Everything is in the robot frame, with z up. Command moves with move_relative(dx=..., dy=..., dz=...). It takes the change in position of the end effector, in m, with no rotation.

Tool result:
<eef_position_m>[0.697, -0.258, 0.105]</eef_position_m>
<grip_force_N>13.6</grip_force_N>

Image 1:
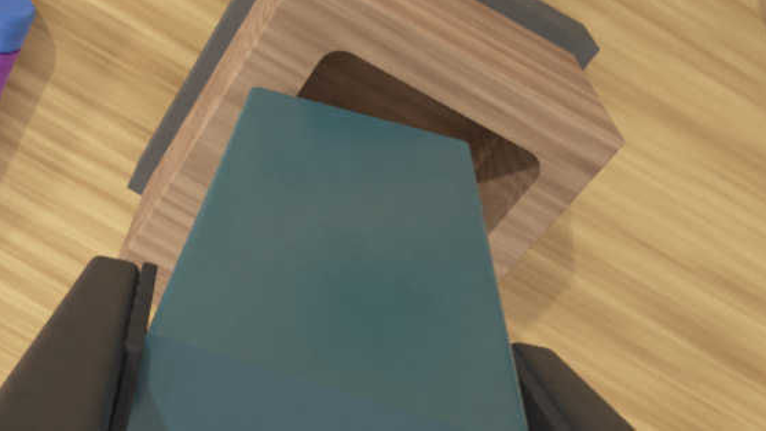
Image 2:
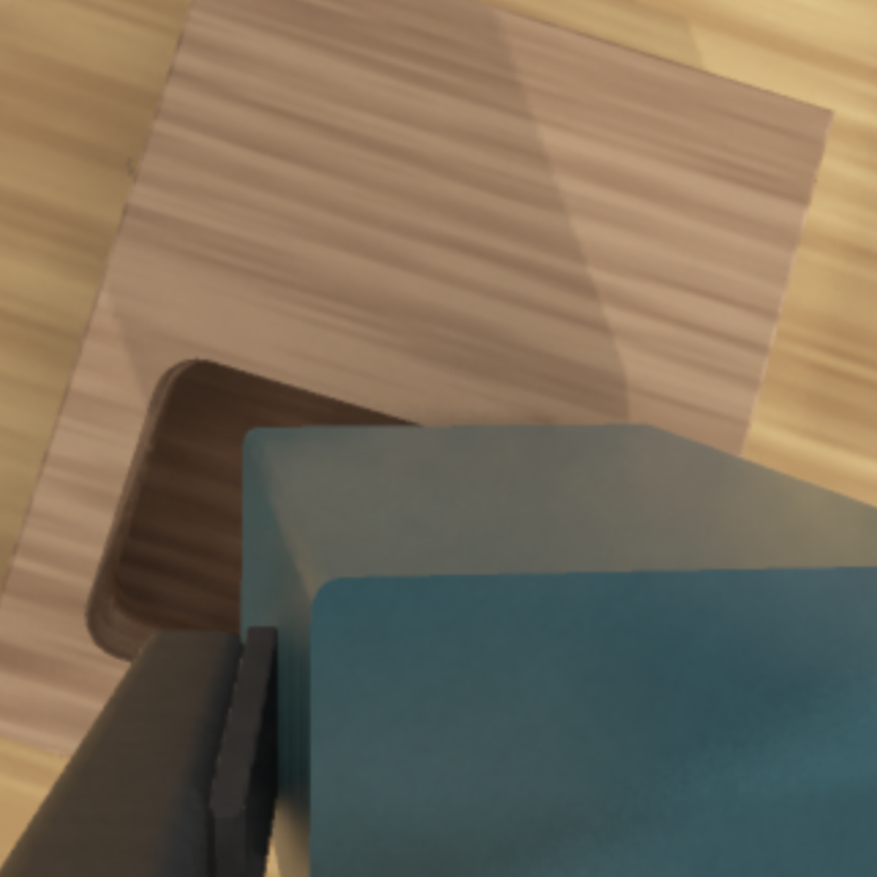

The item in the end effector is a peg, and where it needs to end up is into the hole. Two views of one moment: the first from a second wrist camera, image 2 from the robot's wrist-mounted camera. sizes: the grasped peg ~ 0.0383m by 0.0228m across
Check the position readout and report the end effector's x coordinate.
0.697 m
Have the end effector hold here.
move_relative(dx=0.000, dy=0.000, dz=0.000)
